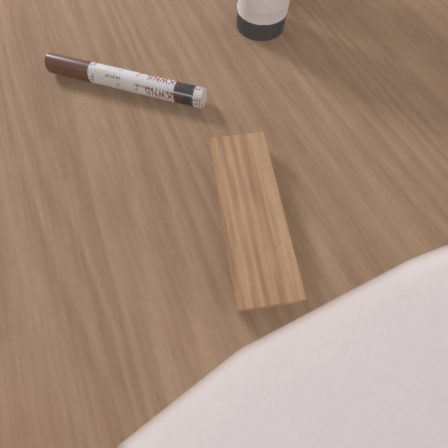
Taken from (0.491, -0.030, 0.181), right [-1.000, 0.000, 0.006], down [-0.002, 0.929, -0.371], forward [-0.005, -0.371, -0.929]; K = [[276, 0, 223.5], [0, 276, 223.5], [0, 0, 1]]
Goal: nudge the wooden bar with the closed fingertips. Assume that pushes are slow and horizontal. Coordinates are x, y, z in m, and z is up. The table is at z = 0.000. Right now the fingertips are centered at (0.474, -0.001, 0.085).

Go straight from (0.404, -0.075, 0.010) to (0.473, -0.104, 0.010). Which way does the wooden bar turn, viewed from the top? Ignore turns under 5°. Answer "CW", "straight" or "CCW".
CW

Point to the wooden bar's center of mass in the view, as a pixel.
(251, 214)
